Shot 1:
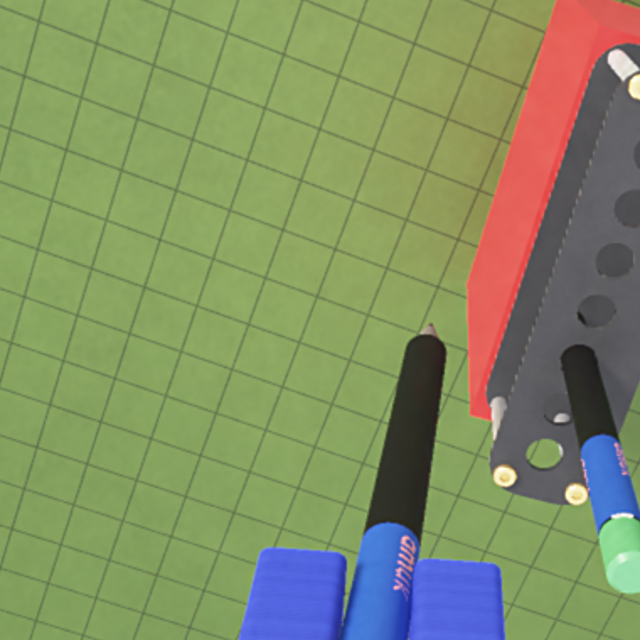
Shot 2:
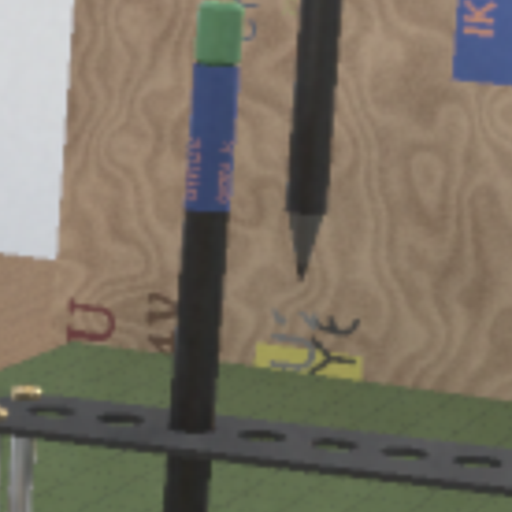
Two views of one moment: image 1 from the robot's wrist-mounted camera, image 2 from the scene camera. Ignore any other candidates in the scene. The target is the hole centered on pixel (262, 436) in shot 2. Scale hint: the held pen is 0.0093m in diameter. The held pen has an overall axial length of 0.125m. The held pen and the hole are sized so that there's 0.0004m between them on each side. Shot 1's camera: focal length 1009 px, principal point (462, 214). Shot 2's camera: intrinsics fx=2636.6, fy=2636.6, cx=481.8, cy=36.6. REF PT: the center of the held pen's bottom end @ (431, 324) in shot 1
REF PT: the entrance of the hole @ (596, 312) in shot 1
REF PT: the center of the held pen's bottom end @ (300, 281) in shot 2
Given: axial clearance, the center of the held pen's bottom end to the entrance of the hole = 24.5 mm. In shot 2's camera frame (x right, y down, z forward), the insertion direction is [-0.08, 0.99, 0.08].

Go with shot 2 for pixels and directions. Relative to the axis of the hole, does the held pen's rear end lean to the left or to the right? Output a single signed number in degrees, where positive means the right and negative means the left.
0
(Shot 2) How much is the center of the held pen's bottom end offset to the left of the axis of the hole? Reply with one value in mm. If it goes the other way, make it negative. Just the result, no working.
-5.7
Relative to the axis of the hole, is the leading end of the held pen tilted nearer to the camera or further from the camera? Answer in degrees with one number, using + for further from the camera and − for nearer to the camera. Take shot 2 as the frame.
-3
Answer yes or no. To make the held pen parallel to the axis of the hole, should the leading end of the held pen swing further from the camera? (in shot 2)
Yes
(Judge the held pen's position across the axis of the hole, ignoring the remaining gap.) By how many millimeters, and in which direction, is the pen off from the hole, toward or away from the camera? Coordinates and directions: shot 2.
42.8 mm away from the camera
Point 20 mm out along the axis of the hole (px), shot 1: (607, 346)
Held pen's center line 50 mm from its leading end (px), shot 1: (410, 436)
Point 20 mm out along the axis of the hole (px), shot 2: (269, 338)
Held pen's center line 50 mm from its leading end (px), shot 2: (317, 51)
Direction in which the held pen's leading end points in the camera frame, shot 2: [-0.08, 1.00, 0.02]
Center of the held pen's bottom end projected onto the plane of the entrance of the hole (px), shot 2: (292, 392)
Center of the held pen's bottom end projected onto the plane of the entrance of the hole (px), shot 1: (433, 284)
